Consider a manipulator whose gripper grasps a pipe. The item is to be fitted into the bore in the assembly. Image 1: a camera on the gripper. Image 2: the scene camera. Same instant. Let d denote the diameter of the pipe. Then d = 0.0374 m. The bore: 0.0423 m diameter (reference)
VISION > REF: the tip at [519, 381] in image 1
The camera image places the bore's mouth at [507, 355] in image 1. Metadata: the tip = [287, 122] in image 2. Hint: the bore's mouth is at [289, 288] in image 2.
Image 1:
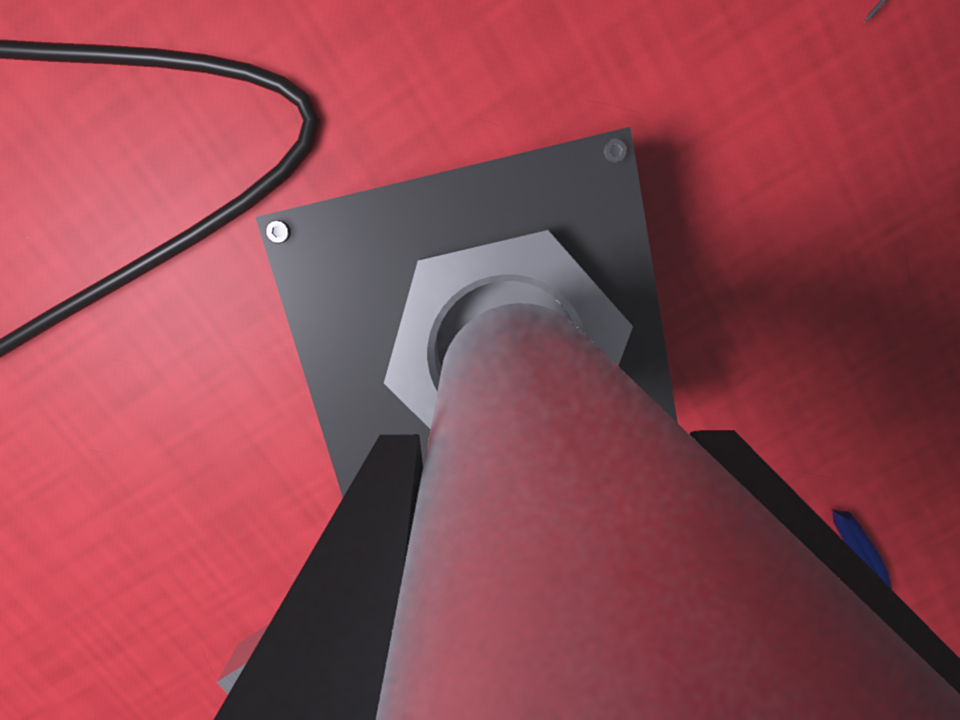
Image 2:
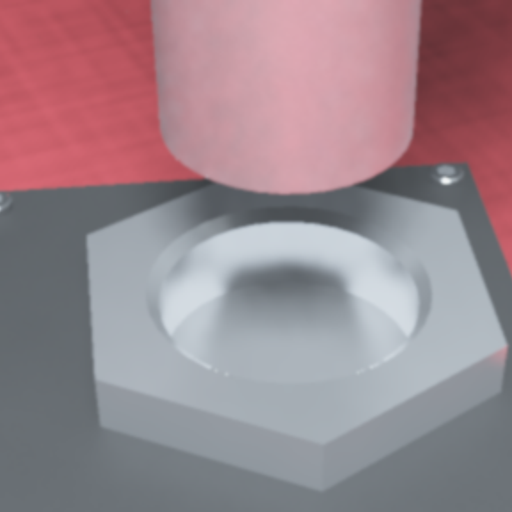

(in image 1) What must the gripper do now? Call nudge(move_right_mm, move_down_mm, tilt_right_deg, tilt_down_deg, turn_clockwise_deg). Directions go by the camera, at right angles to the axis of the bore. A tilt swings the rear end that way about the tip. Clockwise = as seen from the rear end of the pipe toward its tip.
nudge(-1.0, 0.6, 0, 0, 0)
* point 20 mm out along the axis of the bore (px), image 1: [512, 372]
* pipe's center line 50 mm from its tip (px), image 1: [546, 465]
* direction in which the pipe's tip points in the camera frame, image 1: [-0.02, -0.23, 0.97]
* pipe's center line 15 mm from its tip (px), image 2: [286, 29]
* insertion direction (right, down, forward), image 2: [-0.04, 0.73, 0.69]
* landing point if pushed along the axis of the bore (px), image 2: [286, 284]
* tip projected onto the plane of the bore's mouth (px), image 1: [510, 353]
